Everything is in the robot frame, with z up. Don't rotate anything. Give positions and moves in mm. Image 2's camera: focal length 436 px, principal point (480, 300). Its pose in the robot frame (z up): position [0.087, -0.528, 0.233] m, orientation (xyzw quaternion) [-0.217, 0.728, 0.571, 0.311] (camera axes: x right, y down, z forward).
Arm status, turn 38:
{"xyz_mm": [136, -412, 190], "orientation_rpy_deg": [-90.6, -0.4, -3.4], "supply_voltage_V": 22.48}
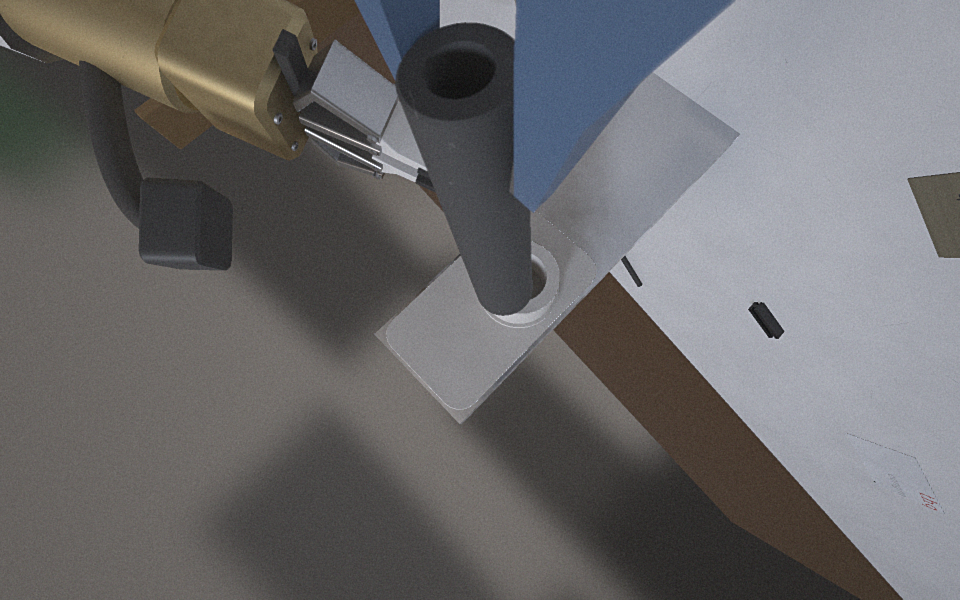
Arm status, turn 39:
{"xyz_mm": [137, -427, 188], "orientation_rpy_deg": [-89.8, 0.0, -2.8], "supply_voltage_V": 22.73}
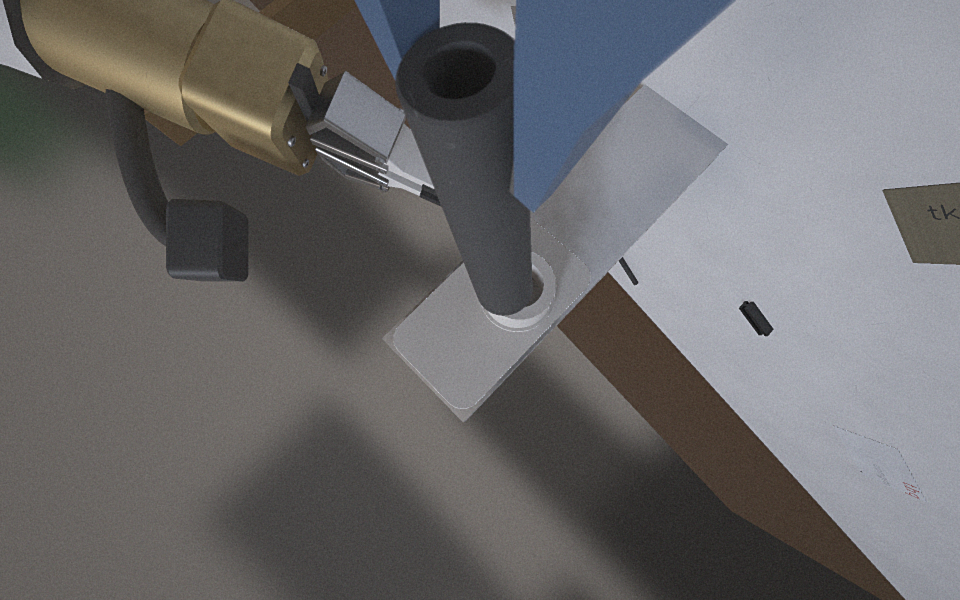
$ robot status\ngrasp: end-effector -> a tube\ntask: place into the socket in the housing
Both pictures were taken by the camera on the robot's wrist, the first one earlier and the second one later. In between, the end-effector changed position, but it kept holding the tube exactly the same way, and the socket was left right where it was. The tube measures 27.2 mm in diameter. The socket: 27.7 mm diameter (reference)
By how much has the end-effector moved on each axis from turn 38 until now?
[1, -15, -2]

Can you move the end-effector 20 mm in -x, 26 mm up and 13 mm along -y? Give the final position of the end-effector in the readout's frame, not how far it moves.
[117, -440, 214]
